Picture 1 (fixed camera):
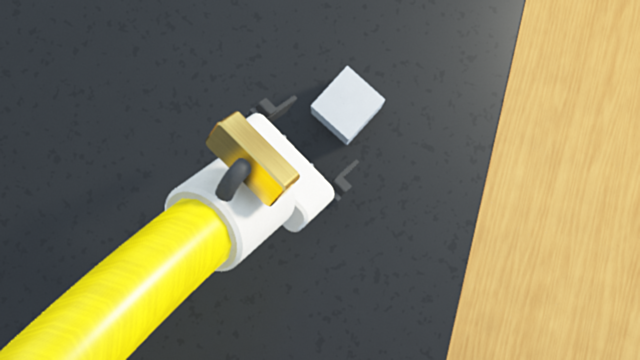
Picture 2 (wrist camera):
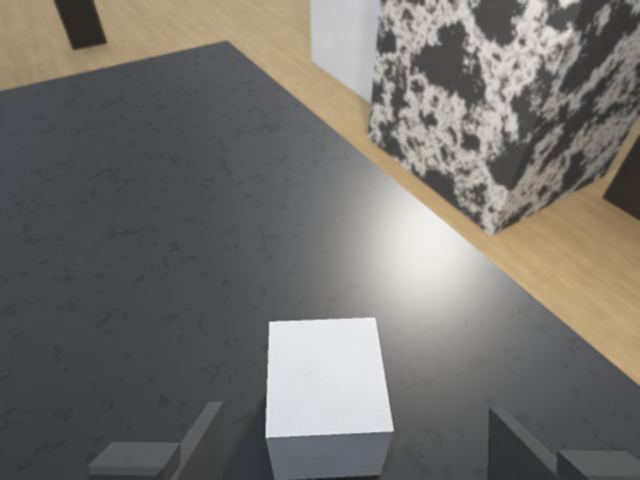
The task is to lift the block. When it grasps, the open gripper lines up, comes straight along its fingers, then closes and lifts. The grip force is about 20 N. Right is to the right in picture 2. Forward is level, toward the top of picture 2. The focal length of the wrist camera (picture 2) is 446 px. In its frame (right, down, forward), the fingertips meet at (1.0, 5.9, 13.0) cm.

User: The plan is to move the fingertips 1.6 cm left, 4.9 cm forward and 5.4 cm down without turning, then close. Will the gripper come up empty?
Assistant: No.

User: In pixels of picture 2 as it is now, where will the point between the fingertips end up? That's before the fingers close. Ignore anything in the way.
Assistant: (306, 374)

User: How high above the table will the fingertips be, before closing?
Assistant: 4.2 cm
